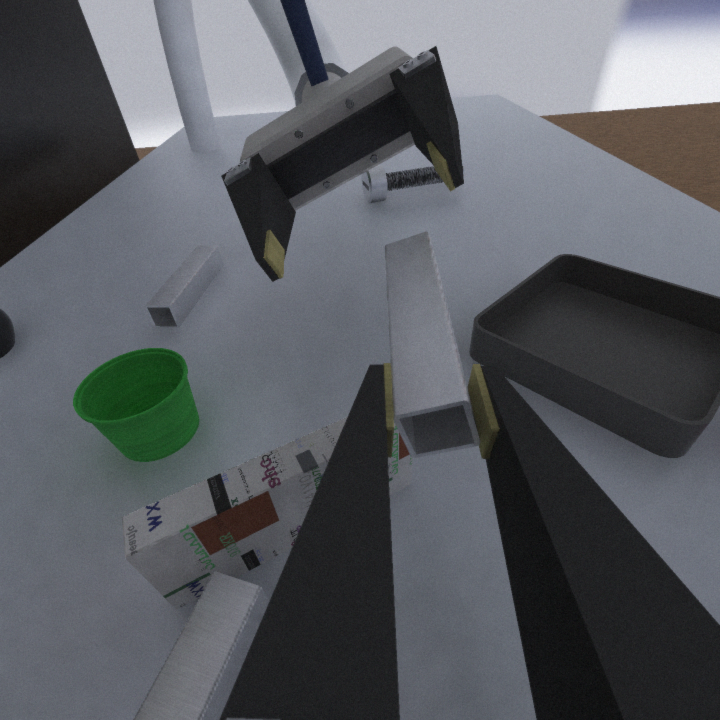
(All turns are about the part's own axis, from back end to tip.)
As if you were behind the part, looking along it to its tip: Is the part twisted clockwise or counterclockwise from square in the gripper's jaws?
Counterclockwise
